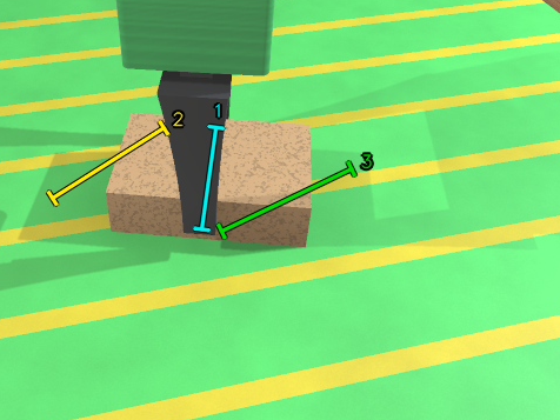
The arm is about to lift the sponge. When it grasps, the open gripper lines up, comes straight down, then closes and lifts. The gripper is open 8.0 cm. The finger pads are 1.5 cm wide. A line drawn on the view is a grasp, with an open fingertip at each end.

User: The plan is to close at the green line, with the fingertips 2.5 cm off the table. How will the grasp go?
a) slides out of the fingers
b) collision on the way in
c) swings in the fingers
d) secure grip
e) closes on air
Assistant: a
